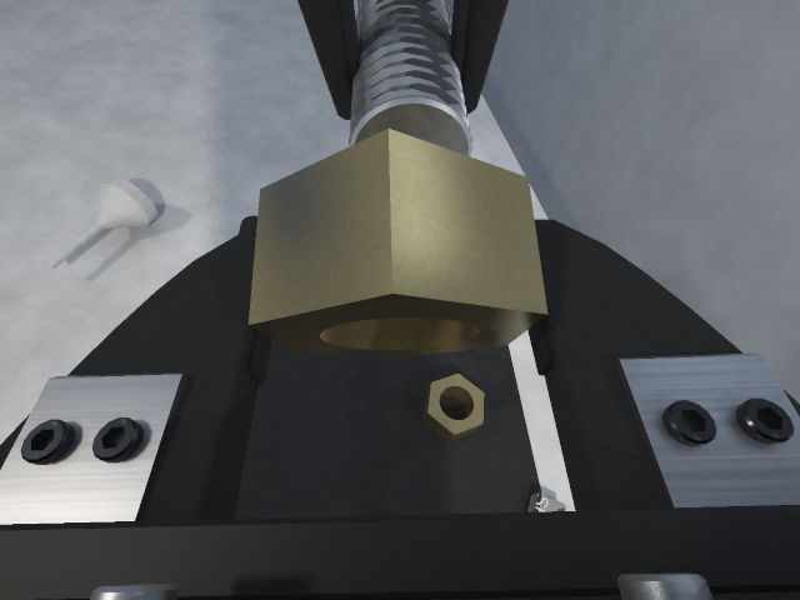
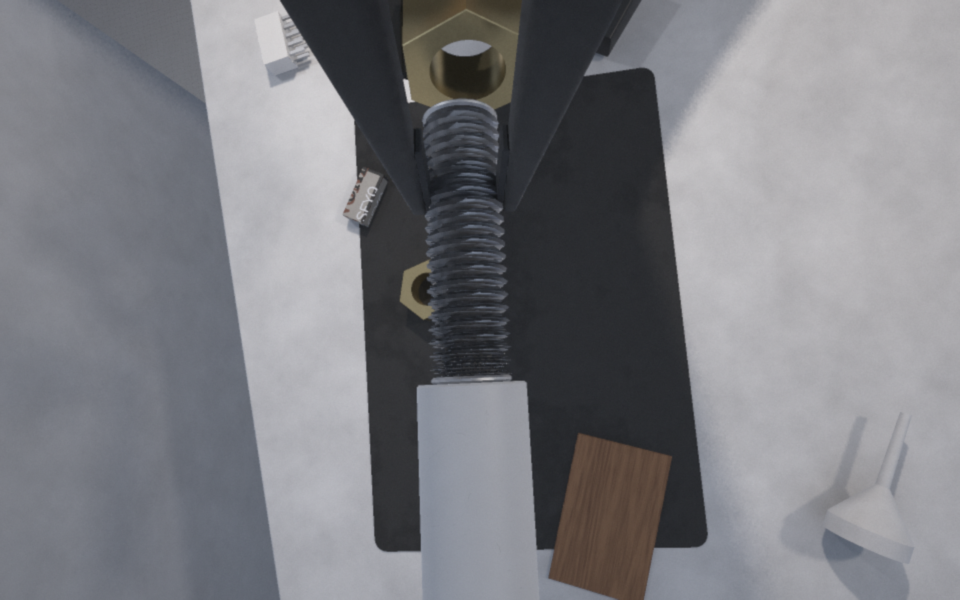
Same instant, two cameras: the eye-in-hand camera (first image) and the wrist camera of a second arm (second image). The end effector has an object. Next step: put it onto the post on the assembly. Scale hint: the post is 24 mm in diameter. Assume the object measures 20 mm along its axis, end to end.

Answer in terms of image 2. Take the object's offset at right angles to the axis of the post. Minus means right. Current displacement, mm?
-3.1 mm
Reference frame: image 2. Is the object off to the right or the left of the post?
It's off to the right.
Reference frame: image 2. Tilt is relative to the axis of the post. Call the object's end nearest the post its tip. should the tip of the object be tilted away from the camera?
yes
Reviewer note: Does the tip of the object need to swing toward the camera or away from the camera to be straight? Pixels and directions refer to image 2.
The tip needs to swing 14° away from the camera.
